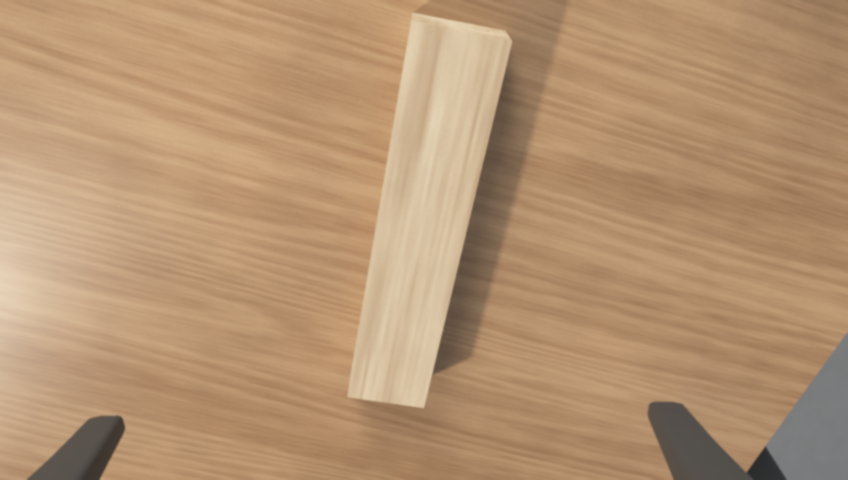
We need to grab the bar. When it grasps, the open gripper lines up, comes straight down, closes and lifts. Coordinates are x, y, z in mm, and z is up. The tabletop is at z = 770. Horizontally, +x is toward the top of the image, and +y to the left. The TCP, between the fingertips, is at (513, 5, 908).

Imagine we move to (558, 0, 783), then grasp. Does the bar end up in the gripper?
Yes
